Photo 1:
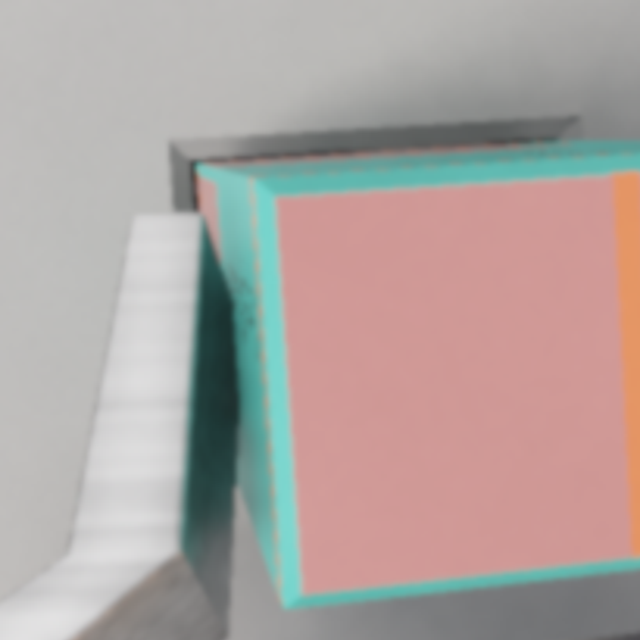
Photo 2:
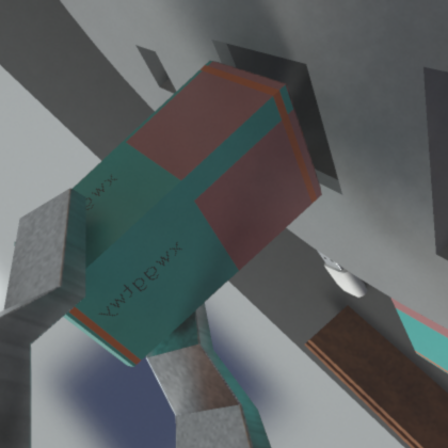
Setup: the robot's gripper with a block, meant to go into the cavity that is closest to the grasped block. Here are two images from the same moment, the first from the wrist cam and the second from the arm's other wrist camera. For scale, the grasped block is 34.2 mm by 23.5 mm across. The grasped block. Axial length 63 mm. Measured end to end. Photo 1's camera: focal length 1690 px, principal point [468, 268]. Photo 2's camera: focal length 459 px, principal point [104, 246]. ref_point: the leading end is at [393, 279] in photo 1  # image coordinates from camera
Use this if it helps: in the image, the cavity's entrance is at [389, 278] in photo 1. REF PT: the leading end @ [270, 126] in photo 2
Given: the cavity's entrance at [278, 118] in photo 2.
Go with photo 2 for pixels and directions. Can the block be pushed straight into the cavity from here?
Yes. It's lined up and straight, so push it straight in.
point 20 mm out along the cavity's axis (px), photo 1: [429, 298]
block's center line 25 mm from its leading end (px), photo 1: [445, 305]
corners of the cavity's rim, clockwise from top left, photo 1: [190, 159], [563, 136], [576, 390], [209, 425]
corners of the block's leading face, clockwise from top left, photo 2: [216, 61], [286, 83], [321, 188], [258, 156]
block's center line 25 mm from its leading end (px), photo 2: [191, 199]
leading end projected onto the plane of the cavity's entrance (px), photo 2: [278, 119]
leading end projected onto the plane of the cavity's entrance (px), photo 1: [388, 277]
